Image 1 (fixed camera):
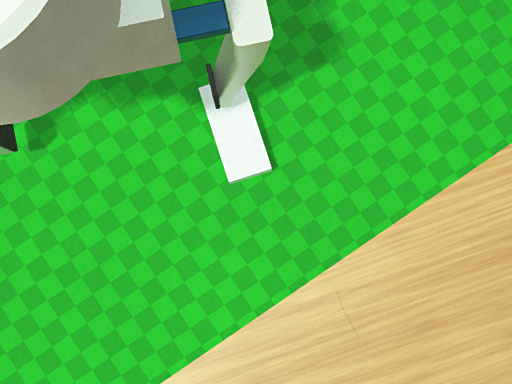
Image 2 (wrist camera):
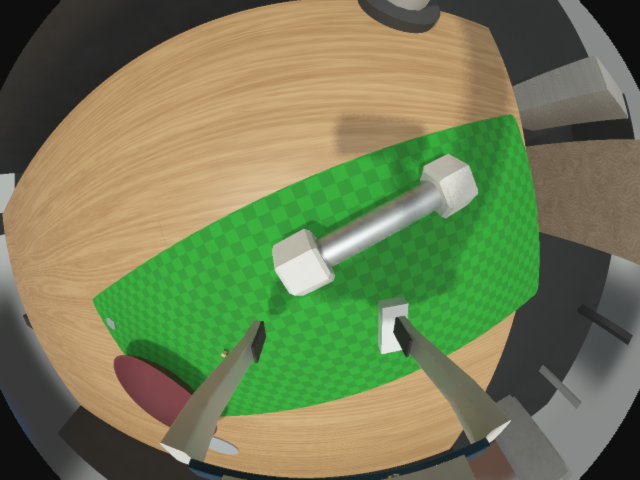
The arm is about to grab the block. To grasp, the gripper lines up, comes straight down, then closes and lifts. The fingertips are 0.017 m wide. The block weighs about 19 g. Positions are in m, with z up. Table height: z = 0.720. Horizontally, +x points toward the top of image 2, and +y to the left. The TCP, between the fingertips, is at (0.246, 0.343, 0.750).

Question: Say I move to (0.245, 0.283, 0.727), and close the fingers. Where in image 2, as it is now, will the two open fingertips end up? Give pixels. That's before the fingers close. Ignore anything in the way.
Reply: (335, 316) and (440, 307)

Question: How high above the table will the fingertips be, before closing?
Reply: 0.007 m

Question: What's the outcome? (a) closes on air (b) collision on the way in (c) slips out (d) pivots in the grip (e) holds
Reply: e
